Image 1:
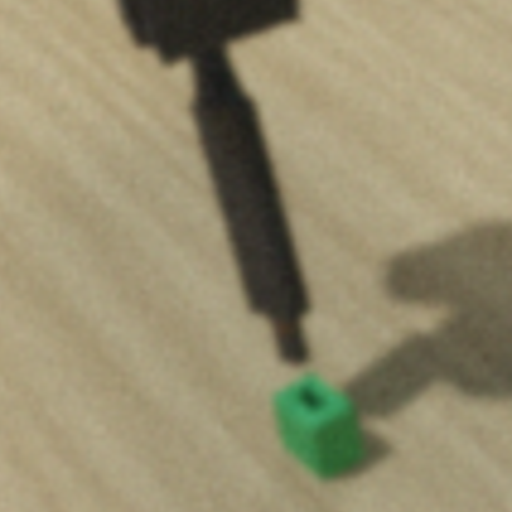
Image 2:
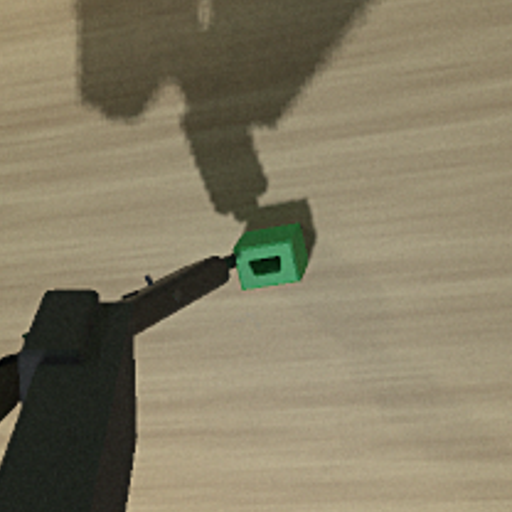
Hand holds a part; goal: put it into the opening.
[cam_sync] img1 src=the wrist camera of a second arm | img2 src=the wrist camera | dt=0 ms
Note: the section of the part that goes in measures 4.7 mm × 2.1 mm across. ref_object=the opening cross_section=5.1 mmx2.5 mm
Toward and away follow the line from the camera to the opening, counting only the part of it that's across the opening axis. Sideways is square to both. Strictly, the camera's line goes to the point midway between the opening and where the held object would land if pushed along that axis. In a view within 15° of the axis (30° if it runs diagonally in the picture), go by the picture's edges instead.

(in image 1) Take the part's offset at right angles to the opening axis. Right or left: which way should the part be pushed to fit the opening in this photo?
It should be pushed to the right.

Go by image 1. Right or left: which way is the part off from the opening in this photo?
It's off to the left.

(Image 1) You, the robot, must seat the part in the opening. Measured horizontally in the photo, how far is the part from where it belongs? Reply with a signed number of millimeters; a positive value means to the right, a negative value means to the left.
-0.9 mm

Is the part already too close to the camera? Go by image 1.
No

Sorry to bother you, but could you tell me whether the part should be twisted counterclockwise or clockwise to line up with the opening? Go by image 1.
Clockwise

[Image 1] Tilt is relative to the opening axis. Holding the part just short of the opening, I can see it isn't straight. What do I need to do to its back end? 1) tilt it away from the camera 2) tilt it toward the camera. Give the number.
2

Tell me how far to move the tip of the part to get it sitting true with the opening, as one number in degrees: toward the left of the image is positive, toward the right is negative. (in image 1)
3°

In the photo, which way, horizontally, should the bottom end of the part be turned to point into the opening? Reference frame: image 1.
Left
